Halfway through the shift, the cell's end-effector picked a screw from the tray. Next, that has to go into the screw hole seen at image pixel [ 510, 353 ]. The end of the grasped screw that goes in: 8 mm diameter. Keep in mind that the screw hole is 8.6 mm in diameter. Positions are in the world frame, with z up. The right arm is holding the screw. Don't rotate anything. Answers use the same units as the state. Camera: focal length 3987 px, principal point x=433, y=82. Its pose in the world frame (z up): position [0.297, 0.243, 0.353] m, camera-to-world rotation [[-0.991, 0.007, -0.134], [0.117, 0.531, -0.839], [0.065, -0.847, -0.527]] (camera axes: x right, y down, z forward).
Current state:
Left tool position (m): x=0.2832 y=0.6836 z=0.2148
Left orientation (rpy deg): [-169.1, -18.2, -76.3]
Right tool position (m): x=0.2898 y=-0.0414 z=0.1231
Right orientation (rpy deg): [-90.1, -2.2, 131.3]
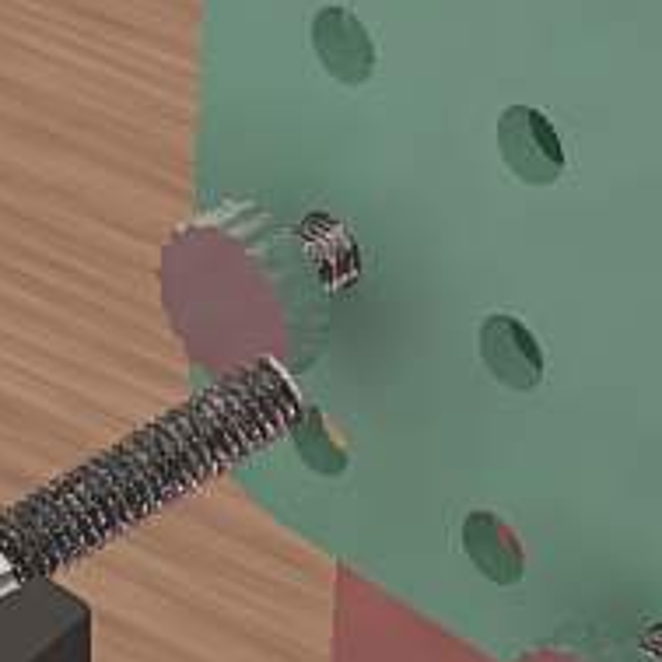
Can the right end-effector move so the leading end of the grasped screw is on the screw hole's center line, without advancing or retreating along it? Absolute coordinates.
x=0.2903 y=-0.0420 z=0.1096
